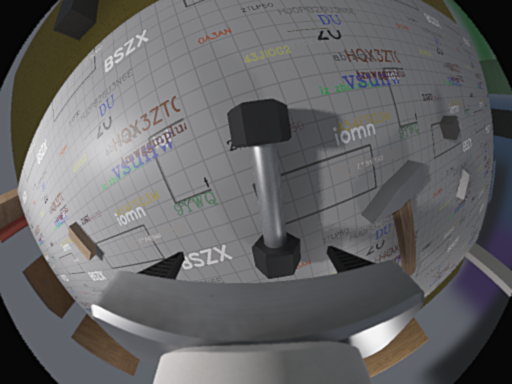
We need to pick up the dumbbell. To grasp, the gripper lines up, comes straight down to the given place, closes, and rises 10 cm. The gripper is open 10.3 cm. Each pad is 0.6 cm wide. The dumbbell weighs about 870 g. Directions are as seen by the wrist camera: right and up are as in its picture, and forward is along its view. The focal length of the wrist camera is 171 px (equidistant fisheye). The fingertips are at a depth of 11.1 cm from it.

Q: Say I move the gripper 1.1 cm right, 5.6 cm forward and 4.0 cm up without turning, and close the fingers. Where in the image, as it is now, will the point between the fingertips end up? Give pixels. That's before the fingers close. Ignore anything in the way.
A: (267, 195)

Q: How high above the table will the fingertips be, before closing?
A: 1.7 cm

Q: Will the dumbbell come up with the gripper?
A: Yes

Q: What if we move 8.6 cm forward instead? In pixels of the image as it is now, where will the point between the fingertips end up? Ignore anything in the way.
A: (255, 229)

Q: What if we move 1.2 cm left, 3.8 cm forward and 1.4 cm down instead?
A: (243, 255)

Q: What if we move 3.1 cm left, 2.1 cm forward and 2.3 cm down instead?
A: (218, 270)

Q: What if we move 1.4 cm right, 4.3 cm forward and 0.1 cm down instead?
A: (270, 239)
